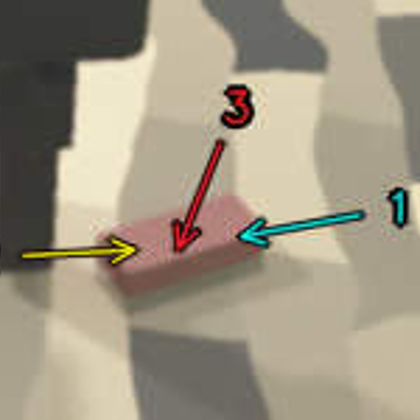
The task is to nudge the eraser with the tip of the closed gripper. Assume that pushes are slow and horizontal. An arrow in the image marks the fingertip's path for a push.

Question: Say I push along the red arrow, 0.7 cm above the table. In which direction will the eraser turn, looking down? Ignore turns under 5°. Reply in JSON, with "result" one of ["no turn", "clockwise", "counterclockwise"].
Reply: {"result": "clockwise"}
